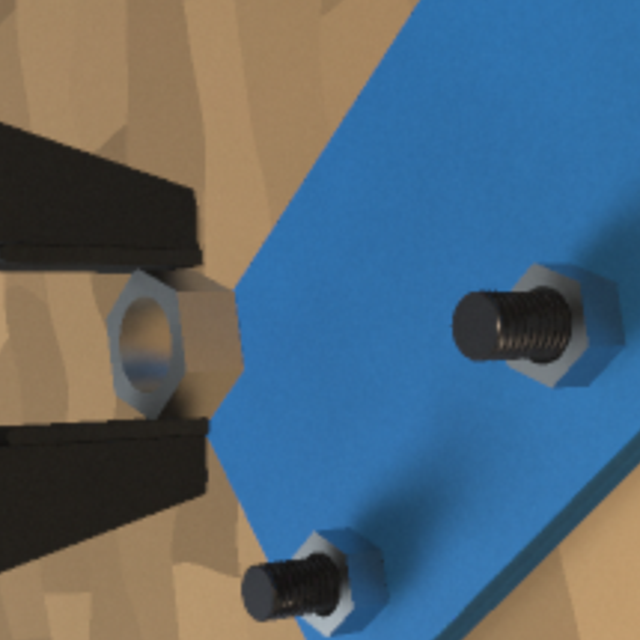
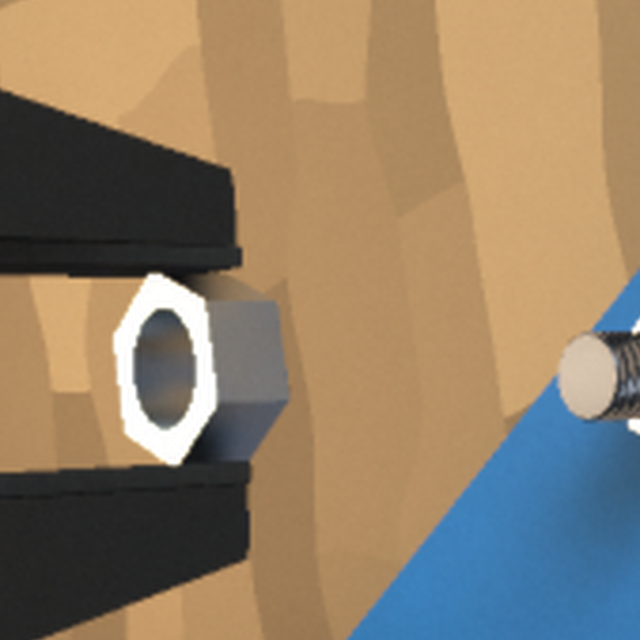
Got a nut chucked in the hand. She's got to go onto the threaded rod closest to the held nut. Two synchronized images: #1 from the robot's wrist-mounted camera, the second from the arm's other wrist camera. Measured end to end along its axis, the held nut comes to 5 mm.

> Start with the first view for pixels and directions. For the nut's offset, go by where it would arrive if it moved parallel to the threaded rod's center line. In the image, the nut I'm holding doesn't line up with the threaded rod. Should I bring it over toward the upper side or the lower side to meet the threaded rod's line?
upper

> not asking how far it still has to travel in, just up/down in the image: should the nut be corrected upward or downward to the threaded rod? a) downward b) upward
b

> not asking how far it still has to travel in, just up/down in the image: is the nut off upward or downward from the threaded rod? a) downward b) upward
a
